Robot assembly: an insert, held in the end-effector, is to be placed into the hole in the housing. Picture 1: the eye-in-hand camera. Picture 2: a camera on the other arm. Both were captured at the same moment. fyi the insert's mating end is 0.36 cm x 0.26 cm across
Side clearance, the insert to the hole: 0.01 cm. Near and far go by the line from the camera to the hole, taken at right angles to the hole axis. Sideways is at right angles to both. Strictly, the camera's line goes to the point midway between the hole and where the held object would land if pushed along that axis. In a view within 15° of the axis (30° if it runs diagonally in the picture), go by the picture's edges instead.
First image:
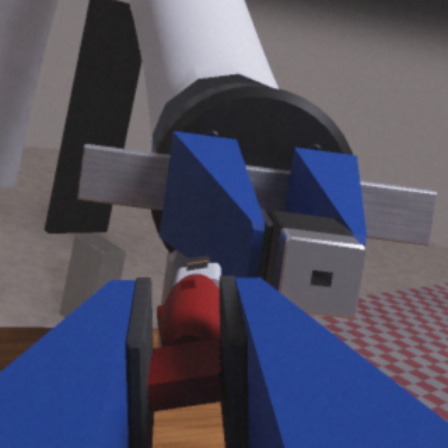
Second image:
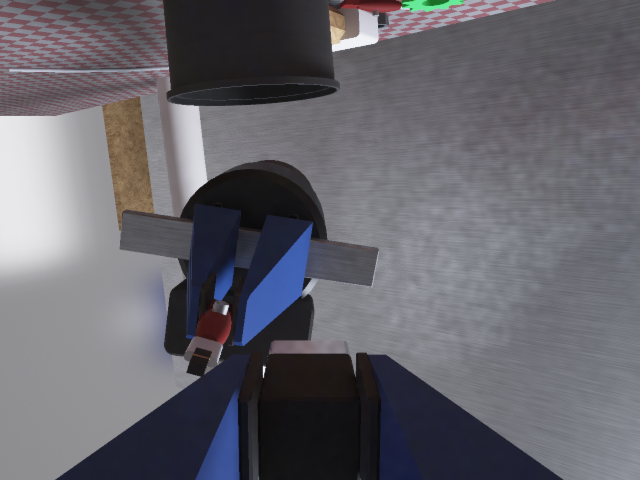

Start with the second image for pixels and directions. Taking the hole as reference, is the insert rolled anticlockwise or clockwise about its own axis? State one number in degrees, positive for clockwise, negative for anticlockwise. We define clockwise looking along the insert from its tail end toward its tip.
-17
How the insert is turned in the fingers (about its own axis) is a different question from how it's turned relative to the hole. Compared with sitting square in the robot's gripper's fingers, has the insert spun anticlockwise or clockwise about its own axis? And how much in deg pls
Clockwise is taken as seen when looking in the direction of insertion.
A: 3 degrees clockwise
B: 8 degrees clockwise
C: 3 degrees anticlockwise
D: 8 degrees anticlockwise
D
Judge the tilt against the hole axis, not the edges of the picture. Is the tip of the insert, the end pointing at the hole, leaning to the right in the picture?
Yes
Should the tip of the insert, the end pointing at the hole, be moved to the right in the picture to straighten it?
No
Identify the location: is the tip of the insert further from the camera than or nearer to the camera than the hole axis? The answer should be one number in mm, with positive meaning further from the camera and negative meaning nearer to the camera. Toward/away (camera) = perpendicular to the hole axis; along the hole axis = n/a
7.4
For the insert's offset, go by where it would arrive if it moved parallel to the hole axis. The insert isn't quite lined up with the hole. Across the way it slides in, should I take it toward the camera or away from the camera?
toward
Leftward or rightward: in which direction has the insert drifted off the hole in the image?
Leftward
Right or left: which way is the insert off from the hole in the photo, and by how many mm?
Left, 21.9 mm
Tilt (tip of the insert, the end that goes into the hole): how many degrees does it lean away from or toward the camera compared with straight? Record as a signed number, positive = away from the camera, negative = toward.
-4°
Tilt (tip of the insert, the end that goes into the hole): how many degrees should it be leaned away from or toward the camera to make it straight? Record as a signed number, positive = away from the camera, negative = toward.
4°
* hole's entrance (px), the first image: [321, 278]
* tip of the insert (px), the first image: [199, 263]
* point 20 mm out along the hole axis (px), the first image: [349, 317]
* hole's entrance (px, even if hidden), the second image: [309, 374]
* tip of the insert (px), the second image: [196, 369]
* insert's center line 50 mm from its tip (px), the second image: [221, 309]
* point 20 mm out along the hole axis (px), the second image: [309, 338]
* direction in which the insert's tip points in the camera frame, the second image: [0.07, 0.09, -0.99]
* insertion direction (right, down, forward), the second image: [0.00, 0.14, -0.99]
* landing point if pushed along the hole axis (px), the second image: [190, 379]
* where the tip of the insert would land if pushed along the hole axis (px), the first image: [198, 256]
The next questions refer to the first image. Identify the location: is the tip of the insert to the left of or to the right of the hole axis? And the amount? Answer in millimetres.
left, 19.1 mm
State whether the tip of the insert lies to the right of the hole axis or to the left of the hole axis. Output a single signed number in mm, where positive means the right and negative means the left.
-19.1
